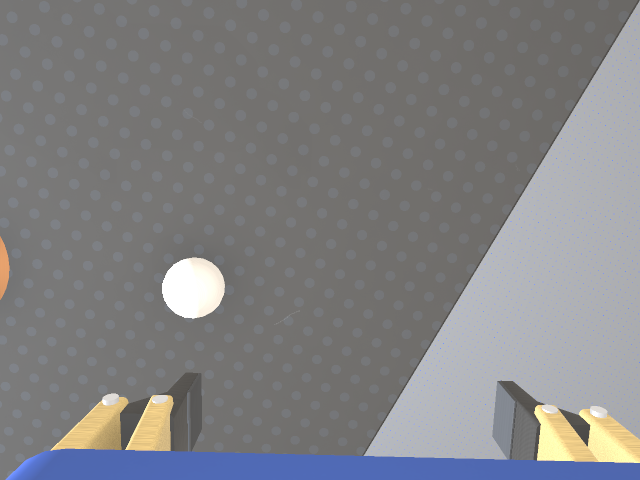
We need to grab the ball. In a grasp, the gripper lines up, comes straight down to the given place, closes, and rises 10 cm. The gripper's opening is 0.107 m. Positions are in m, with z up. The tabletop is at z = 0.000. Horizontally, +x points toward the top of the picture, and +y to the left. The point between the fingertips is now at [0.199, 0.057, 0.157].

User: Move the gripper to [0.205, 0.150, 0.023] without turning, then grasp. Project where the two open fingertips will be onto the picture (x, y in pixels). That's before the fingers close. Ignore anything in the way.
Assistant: [111, 291] and [274, 295]

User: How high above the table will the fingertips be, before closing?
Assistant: 0.023 m

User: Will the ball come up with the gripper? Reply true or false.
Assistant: true

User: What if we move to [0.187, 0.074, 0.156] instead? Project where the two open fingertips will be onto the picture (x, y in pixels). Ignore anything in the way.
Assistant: [157, 429] and [444, 436]

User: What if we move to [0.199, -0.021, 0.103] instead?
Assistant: [391, 345] and [612, 351]

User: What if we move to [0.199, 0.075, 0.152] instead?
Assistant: [158, 394] and [442, 401]
